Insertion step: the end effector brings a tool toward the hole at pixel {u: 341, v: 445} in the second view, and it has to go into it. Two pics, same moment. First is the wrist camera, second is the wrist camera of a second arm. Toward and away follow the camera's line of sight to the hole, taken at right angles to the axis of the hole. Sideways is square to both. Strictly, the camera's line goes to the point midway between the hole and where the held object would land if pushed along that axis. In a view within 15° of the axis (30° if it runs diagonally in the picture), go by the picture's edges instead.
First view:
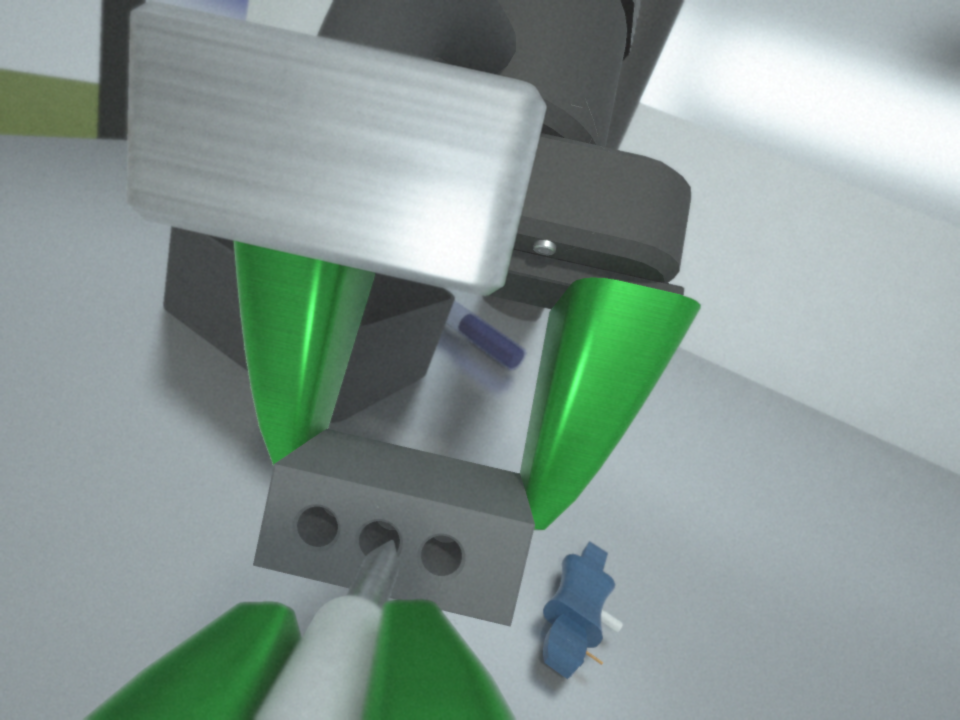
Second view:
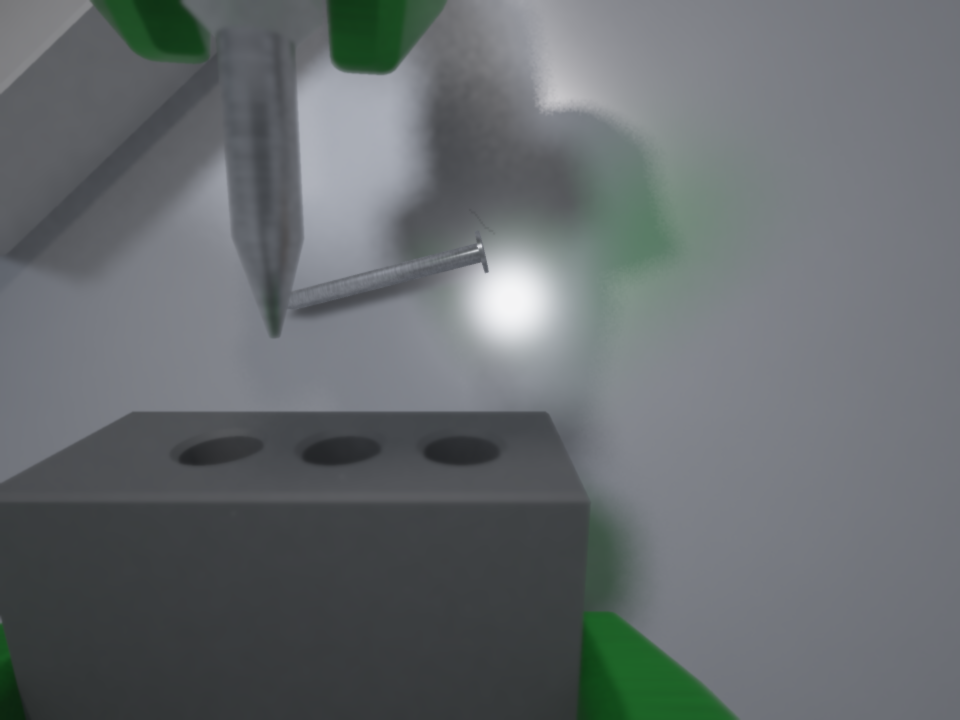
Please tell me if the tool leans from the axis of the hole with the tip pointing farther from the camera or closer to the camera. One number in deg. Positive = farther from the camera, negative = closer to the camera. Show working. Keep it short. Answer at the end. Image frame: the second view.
If it were straight, the tool would be seen about 79° from end-on
It's seen about 80° from end-on
Its rear end leans 80 - 79 = 1° farther from the camera, so its tip points closer to the camera
Answer: -1
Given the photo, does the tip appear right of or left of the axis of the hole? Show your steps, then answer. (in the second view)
Tip at [274, 336], hole at [341, 445]
Gap along the axis ≈ 12.3 mm
Pushed straight in, it lands at [287, 475]
Its miss has a component of 56.6 px left
Scale that way ≈ 11.22 px/mm
Offset = 56.6 / 11.22 = 5.0 mm
Answer: Left
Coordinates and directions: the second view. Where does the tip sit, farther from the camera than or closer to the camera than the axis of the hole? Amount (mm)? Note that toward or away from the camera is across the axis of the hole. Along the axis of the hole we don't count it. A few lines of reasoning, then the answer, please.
The second view: tip at [274, 336], hole at [341, 445]
The first view: tip at [391, 542], hole at [378, 542]
Let g be the gap along the axis, d the offset away from the second view's camera, and s the offset to the right in the second view
s ≈ -5.0 mm
In the second view it looks 9.2 mm out along the axis: 0.92 g + 0.4 d + 0.02 s = 9.2
In the first view it looks -0.8 mm out along the axis: 0.43 g + 0.78 d + 0.44 s = -0.8
Solving: g = 12.3 mm, d = -5.0 mm
Answer: 5.0 mm closer
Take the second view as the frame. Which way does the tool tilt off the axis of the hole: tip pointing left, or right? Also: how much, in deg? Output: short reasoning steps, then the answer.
Tip at [274, 336]
20 mm back along its center line: [258, 68]
If it were straight, that would be at [250, 66]
The difference has a component of 6.9 px right
At about 14.84 px/mm, that's 6.9 / 14.84 = 0.5 mm
Its rear end leans asin(0.5 / 20) = 1° that way, so its tip points left
Answer: 1° left
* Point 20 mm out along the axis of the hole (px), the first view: [351, 601]
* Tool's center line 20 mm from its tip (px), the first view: [359, 616]
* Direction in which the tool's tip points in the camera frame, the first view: [0.05, -0.06, 1.00]
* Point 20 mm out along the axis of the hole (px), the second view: [329, 239]
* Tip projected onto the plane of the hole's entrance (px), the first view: [403, 514]
